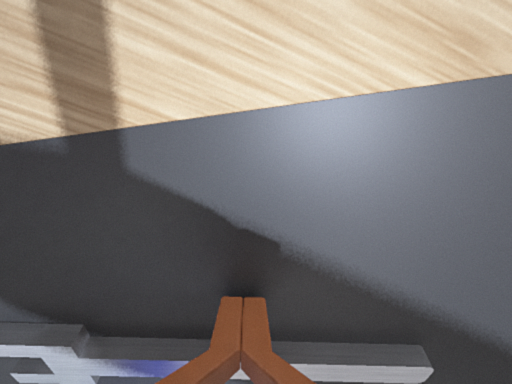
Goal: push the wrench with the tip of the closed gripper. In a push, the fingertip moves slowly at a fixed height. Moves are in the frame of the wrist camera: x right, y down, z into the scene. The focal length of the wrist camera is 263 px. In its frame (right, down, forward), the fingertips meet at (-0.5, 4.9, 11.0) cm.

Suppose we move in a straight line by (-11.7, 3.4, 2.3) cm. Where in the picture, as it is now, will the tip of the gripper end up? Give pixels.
(13, 355)

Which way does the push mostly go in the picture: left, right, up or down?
left

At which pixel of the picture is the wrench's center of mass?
(199, 358)

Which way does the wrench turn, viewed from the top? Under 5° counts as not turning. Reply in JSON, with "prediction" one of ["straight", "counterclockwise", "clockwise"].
{"prediction": "counterclockwise"}

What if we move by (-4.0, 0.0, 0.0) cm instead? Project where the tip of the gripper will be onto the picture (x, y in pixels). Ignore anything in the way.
(148, 308)
